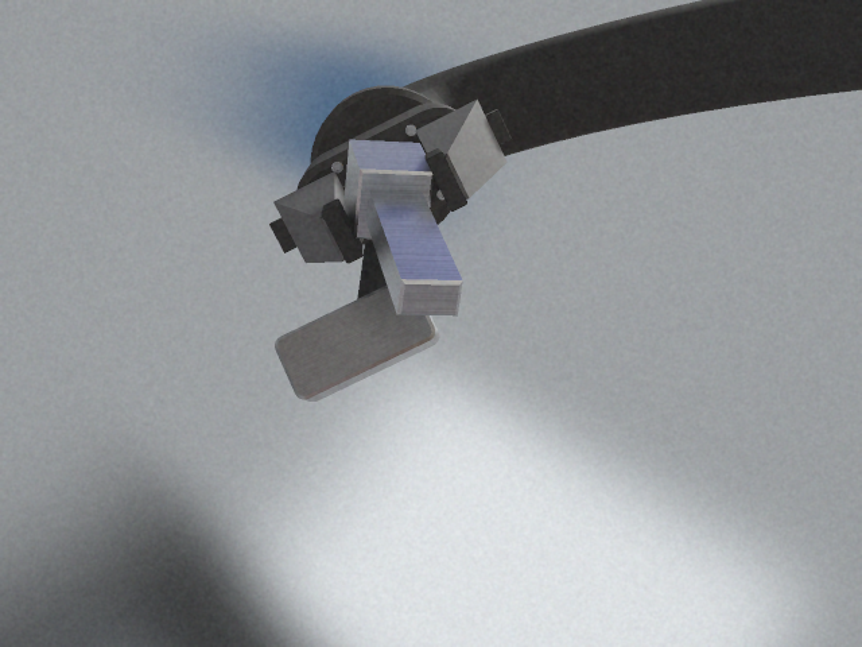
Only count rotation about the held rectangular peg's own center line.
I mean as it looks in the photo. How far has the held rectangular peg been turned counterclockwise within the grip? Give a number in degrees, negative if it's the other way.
-31
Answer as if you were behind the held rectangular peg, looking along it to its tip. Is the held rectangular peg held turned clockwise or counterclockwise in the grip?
counterclockwise
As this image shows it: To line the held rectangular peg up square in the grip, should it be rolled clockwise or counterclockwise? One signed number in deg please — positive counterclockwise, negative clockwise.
31
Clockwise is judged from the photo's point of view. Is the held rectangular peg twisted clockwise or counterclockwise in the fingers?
clockwise
